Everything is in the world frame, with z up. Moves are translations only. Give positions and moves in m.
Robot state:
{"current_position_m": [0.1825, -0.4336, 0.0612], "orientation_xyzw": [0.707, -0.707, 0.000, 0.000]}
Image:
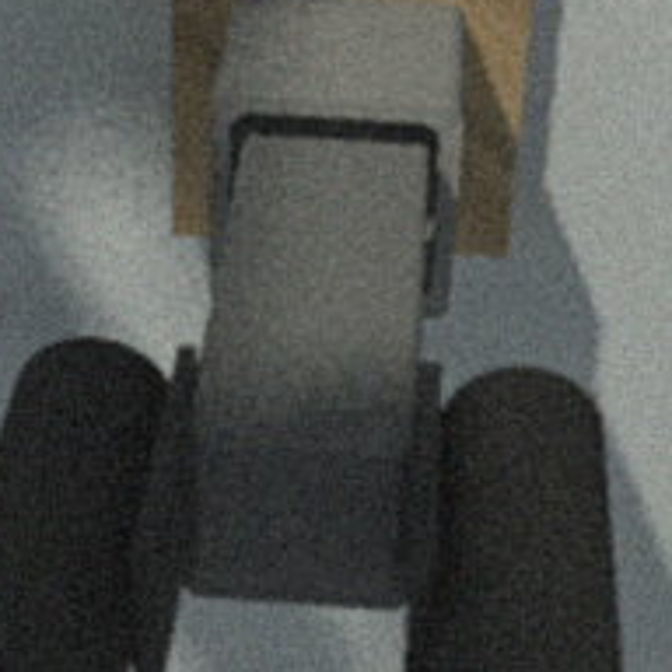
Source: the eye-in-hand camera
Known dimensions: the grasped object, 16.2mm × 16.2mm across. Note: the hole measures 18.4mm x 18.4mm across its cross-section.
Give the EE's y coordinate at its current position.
-0.4336
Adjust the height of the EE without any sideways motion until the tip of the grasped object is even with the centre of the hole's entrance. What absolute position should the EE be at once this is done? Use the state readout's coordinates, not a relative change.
[0.1825, -0.4336, 0.0598]
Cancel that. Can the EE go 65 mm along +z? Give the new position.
[0.1825, -0.4336, 0.1262]
